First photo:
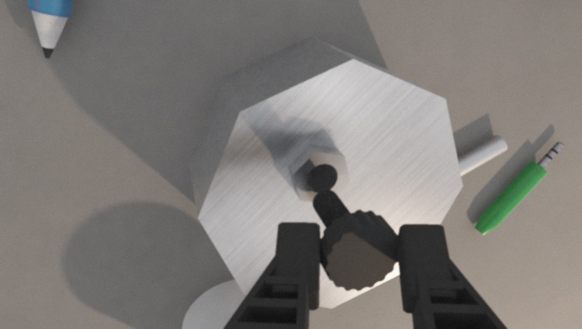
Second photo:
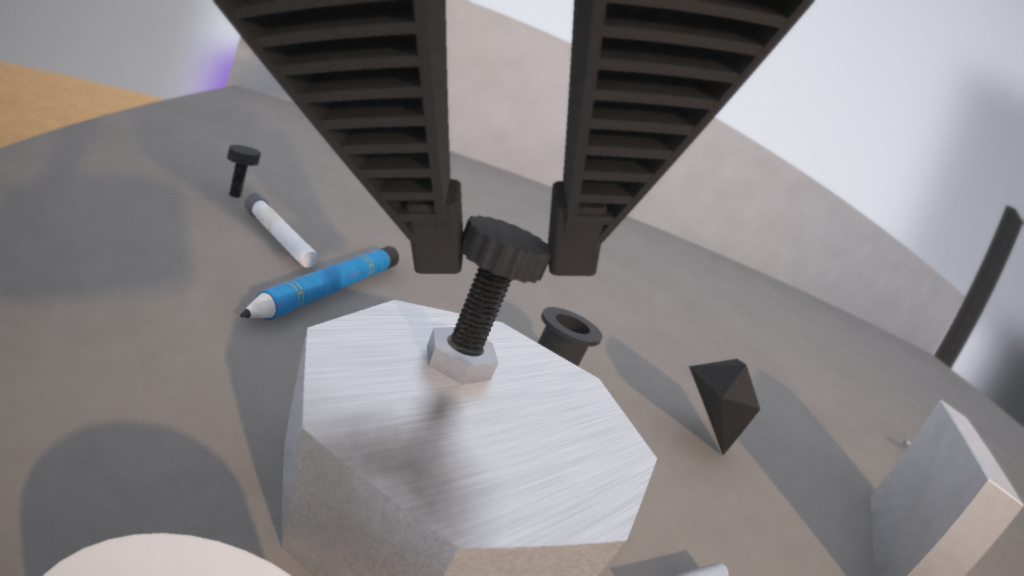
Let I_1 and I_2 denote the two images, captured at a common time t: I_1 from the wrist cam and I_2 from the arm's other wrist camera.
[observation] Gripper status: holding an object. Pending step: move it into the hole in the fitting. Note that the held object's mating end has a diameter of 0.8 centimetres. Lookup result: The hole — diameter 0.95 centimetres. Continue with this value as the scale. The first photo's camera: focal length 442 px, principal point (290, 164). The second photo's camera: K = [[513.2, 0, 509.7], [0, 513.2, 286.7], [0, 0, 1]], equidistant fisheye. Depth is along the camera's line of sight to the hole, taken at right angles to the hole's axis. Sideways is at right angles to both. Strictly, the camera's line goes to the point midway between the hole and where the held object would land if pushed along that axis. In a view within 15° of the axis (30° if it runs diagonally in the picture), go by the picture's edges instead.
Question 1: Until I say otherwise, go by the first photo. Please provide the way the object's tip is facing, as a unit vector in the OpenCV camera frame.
[-0.27, -0.42, 0.87]
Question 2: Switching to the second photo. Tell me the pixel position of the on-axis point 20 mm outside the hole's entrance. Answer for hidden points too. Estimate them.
(495, 272)
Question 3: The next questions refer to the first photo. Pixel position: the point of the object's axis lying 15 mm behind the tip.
(344, 229)
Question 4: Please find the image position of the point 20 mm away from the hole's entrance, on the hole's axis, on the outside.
(348, 214)
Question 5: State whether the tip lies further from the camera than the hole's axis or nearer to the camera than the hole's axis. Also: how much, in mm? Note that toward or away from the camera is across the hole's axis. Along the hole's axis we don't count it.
further, 4.6 mm
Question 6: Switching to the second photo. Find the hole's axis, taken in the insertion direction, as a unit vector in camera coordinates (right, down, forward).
[-0.37, 0.87, 0.33]
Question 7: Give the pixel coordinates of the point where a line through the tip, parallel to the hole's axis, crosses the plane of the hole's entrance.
(461, 355)
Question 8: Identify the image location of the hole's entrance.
(465, 345)
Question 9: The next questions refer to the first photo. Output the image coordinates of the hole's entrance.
(322, 178)
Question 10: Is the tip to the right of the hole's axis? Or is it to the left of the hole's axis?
left
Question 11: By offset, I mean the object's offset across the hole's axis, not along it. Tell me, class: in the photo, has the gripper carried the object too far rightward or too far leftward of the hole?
It has carried it too far leftward.
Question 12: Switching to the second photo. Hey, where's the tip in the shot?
(466, 343)
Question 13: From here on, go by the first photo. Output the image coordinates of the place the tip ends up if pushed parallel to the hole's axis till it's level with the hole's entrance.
(321, 195)
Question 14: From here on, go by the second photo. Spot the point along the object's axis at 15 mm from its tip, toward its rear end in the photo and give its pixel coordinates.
(489, 286)
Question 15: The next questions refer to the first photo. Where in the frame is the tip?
(324, 200)
